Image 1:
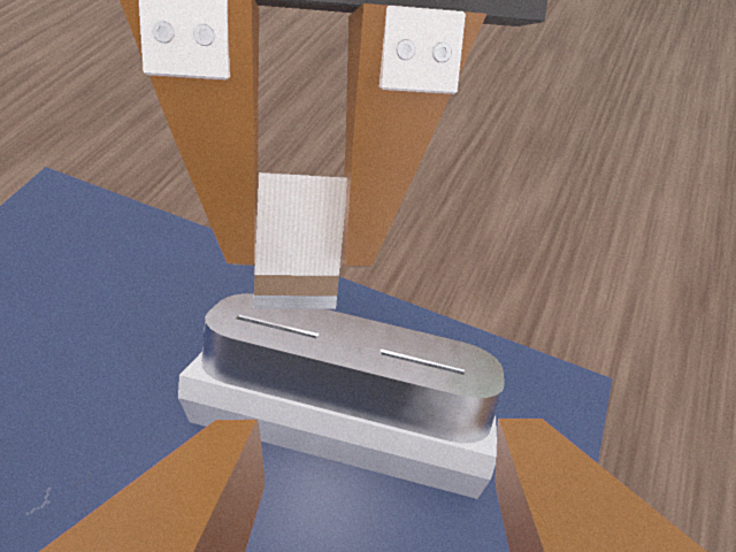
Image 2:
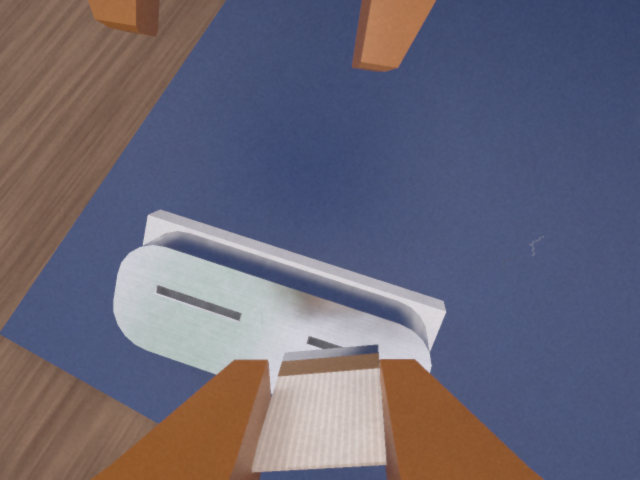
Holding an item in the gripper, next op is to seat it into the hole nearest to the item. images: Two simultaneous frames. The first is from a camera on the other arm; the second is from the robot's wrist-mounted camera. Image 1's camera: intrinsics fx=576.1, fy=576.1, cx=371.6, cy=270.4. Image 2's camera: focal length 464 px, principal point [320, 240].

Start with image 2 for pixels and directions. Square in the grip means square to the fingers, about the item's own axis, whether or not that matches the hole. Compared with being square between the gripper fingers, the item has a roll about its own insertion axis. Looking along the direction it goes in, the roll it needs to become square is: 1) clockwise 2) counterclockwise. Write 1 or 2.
1
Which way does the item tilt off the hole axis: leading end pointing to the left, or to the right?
left
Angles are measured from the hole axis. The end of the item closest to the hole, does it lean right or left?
It leans left.
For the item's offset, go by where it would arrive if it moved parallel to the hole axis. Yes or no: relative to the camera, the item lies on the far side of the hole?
No
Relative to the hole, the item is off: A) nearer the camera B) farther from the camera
A
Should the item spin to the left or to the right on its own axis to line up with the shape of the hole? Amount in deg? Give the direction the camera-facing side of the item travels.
24° right
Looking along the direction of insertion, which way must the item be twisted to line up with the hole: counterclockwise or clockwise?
clockwise
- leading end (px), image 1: [295, 308]
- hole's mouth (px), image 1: [276, 326]
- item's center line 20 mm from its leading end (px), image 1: [299, 239]
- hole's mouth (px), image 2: [351, 355]
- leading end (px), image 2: [331, 350]
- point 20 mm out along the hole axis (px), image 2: [343, 400]
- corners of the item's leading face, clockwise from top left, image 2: [284, 352], [378, 344], [378, 348], [285, 356]
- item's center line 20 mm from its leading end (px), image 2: [324, 402]
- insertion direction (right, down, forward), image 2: [0.15, -0.27, 0.95]
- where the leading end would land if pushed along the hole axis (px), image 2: [335, 332]
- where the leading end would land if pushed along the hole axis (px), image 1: [290, 338]
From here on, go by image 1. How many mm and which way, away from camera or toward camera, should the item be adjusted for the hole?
6 mm away from the camera.
